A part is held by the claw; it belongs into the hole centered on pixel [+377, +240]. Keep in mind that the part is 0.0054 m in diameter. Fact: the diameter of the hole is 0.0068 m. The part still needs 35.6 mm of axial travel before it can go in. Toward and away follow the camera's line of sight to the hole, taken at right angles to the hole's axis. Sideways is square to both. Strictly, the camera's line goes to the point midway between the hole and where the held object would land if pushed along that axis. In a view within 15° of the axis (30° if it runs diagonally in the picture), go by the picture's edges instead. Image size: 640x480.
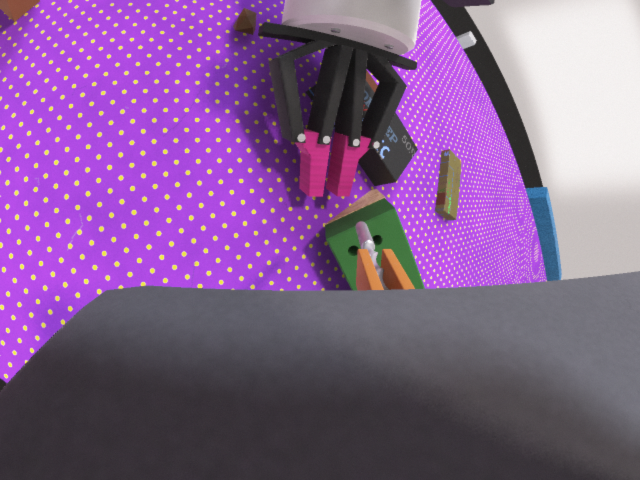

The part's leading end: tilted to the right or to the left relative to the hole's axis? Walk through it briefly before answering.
Leading end at [361, 226]
30 mm back along its center line: [369, 251]
If it were straight, that would be at [372, 251]
The difference has a component of 2.7 px to the left
At about 2.76 px/mm, that's 2.7 / 2.76 = 1.0 mm
Its tail end leans asin(1.0 / 30) = 2° that way, so its leading end points to the right
Final answer: right
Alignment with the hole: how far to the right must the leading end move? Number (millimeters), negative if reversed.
4.2
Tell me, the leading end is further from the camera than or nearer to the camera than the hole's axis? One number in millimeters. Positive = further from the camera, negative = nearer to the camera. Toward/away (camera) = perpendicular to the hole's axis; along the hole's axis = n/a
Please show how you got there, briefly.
Leading end at [361, 226], hole at [377, 240]
Gap along the axis ≈ 35.6 mm
Pushed straight in, it lands at [352, 208]
Its miss has a component of 39.5 px nearer to the camera
Scale that way ≈ 1.61 px/mm
Offset = 39.5 / 1.61 = 24.5 mm
Final answer: -24.5
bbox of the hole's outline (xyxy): [371, 234, 382, 245]
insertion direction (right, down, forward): [0.00, -0.36, 0.93]
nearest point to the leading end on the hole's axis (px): [390, 265]
